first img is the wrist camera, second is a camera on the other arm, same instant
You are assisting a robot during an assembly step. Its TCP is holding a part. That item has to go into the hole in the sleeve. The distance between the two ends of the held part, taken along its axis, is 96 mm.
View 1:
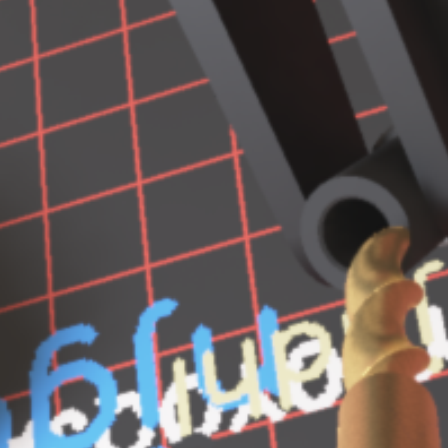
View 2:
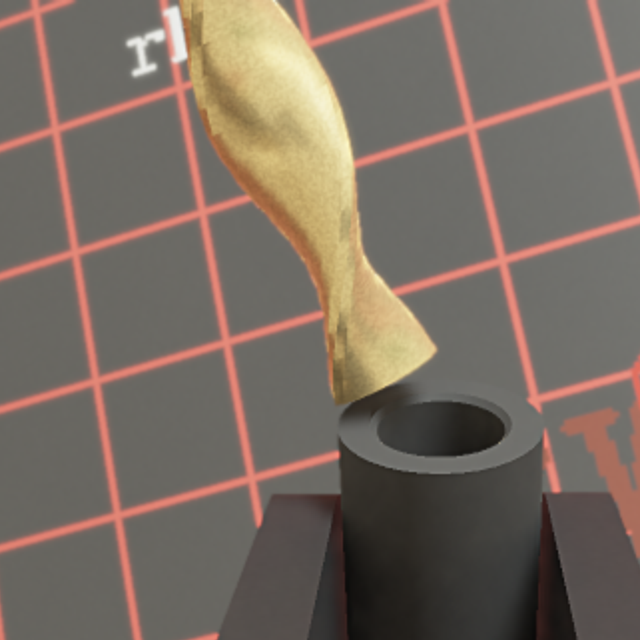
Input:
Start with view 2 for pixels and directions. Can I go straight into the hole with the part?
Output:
No. Swing the part's back end 21 degrees right and 6 degrees towards the camera, pivoting on its leading end. Move the part 3.9 mm right and 2.8 mm towards the camera. Then guide it straight in.
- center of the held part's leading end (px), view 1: (383, 256)
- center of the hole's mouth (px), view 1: (355, 236)
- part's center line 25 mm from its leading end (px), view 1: (385, 320)
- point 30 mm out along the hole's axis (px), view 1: (247, 316)
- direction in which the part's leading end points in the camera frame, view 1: [-0.02, -0.42, 0.91]
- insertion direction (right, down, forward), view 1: [0.35, -0.43, 0.83]
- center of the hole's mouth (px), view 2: (441, 423)
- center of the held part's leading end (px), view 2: (385, 376)
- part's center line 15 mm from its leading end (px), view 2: (299, 179)
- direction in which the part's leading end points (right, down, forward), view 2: [0.37, 0.83, 0.41]
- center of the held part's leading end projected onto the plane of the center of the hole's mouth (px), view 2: (386, 406)
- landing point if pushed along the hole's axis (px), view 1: (391, 250)
